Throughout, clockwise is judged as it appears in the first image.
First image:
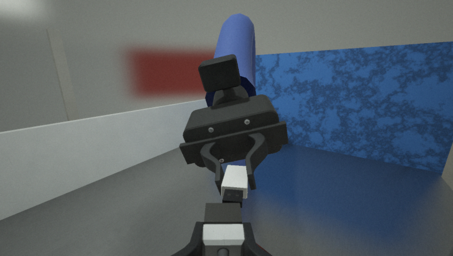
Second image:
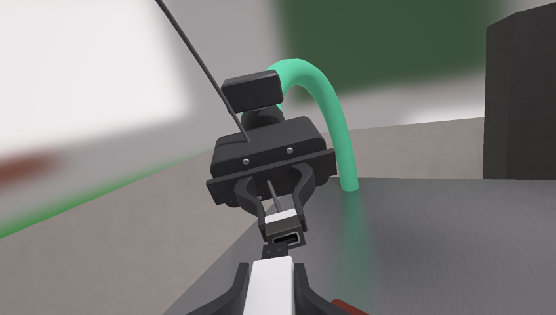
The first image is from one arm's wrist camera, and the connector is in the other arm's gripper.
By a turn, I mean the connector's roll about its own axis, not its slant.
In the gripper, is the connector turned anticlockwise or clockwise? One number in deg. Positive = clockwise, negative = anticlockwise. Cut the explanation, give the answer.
14.5

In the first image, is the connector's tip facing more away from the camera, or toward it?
toward

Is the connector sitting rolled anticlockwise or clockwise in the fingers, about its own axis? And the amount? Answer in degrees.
clockwise, 14.5°
